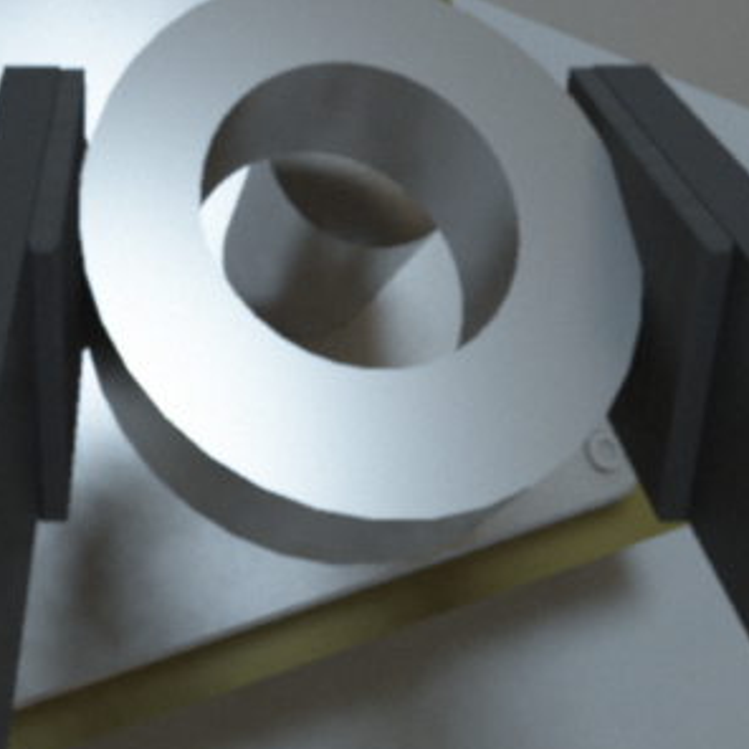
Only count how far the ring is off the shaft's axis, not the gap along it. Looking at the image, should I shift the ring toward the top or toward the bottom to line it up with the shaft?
Shift it toward the top of the image.

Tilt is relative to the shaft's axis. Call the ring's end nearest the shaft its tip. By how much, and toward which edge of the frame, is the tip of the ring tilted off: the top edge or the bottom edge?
7° toward the bottom edge

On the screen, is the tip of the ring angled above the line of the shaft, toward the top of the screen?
No

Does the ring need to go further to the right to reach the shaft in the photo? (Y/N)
Y

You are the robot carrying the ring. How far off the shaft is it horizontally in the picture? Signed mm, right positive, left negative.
-8.9 mm

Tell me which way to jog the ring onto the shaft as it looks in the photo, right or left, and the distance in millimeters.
Right, 8.9 millimeters
